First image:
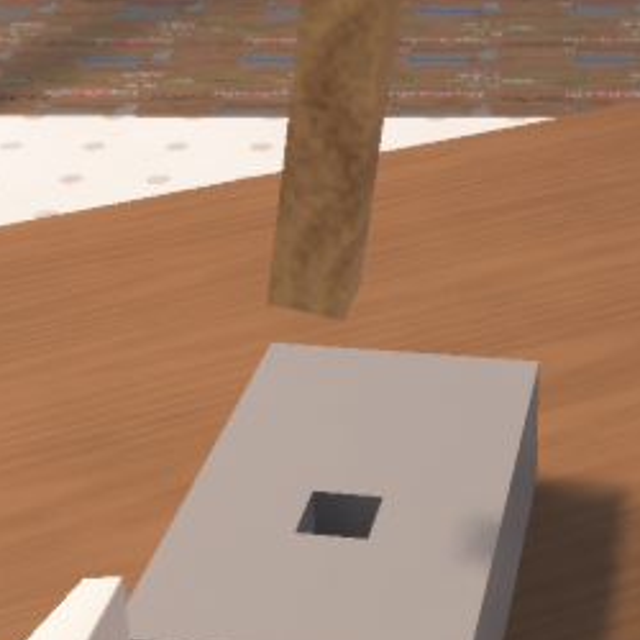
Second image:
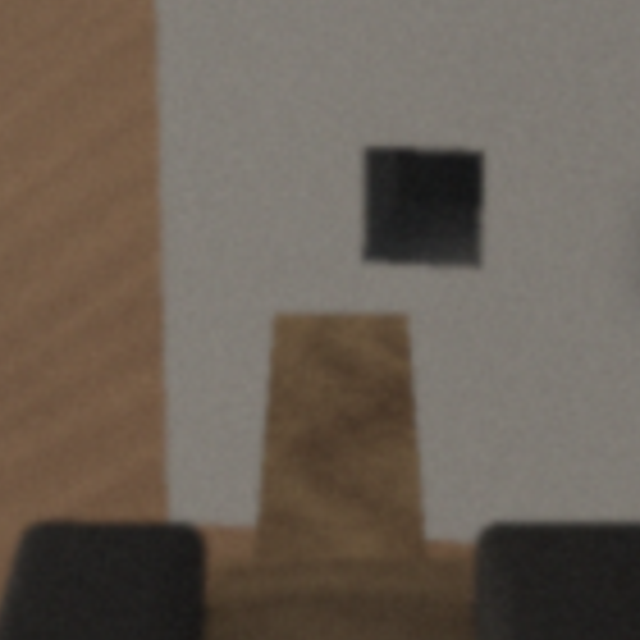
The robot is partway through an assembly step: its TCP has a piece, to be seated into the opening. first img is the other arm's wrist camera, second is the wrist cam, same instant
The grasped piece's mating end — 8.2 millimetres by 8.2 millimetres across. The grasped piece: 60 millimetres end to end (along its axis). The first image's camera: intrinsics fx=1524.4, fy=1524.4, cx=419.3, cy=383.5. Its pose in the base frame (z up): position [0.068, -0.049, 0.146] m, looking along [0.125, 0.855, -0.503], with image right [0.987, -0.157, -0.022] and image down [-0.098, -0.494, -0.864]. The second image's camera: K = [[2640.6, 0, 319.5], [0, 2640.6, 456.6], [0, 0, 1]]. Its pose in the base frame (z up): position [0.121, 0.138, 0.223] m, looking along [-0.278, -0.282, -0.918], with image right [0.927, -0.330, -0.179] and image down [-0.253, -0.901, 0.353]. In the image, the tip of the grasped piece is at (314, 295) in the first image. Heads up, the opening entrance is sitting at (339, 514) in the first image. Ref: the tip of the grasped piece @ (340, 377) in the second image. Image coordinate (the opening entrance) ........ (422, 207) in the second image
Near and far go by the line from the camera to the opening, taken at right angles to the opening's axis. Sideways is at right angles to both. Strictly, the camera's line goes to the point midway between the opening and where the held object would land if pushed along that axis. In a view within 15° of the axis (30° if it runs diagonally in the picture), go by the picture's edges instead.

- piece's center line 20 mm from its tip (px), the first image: (336, 120)
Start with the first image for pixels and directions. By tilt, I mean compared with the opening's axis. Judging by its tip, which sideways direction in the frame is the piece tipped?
Left
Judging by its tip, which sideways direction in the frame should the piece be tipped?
Right
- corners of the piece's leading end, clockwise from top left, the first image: (287, 270), (359, 286), (343, 321), (267, 304)
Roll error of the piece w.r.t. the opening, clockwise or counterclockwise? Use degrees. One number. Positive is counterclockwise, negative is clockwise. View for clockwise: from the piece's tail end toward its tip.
0.0
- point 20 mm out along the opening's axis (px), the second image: (378, 289)
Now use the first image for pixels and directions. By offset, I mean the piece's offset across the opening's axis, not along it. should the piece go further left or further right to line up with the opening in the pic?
further right
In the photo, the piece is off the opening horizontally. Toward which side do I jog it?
The right side
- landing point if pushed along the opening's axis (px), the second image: (413, 240)
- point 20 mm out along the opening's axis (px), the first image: (330, 367)
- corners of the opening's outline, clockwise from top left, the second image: (362, 145), (484, 150), (482, 268), (362, 262)
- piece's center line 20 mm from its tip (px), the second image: (340, 495)
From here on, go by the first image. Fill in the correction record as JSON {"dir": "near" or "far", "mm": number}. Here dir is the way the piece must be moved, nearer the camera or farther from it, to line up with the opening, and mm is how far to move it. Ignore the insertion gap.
{"dir": "far", "mm": 2.2}
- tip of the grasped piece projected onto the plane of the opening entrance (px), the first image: (329, 526)
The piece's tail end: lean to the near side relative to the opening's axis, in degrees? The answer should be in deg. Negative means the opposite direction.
2.0
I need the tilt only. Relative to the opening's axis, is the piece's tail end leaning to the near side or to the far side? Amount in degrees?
2.0 deg to the near side
